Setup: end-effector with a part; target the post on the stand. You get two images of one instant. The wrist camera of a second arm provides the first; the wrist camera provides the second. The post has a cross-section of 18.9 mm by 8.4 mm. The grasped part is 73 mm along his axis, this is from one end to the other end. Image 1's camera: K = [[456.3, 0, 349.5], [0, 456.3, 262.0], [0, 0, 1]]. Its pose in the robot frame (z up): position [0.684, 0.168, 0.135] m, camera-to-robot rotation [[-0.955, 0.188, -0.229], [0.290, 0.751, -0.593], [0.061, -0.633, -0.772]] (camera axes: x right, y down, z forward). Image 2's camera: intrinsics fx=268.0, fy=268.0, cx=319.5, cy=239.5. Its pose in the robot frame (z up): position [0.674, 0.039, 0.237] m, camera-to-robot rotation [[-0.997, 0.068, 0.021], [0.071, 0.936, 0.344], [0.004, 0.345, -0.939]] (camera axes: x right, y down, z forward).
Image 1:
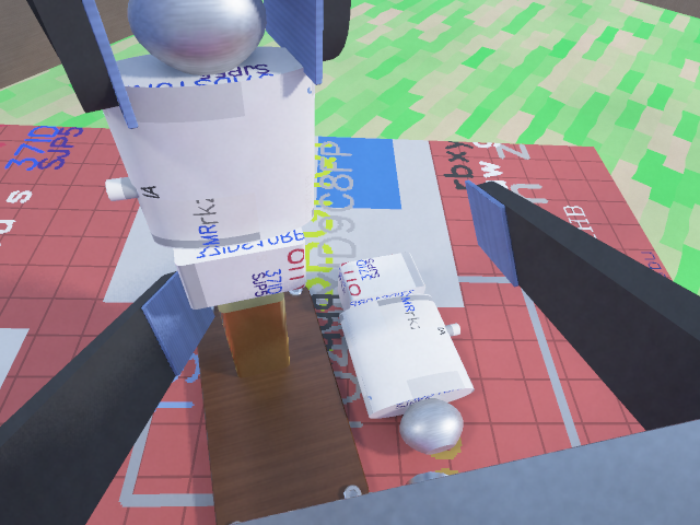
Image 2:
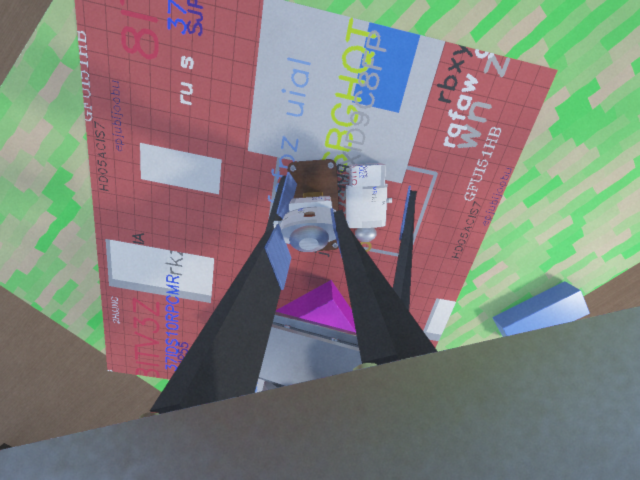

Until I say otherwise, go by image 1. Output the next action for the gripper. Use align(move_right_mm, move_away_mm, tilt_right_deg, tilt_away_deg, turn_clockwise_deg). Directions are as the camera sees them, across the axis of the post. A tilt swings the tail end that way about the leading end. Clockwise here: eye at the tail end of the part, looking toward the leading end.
align(0.2, -0.2, 0, 0, 0)

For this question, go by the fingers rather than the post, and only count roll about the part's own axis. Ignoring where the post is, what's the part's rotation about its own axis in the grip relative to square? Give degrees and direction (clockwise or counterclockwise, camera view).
12° clockwise

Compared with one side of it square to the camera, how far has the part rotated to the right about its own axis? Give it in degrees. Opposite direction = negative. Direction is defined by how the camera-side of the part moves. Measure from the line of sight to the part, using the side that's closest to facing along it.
1
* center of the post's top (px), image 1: (250, 295)
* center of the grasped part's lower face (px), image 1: (245, 270)
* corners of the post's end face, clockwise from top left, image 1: (215, 290), (279, 278), (285, 300), (219, 314)
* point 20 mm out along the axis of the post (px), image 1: (242, 250)
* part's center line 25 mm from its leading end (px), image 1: (232, 203)
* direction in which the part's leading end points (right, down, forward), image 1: [-0.07, 0.63, 0.77]
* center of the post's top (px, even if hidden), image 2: (312, 206)
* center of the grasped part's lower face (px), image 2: (311, 209)
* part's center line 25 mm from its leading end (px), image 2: (310, 218)
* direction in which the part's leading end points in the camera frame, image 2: [-0.01, -0.34, 0.94]
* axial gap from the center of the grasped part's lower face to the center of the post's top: 11 mm
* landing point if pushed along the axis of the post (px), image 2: (311, 206)
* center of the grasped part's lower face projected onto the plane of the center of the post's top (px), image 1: (249, 295)

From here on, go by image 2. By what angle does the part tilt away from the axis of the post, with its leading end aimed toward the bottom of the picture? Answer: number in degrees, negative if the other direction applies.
0

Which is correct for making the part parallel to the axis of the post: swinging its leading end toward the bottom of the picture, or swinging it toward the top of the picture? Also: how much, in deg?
0°
